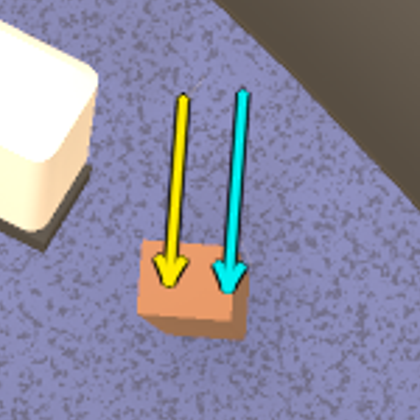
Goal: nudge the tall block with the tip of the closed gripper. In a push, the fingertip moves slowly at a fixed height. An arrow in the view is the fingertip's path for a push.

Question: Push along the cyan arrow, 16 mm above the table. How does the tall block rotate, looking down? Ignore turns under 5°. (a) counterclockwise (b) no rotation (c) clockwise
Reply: c
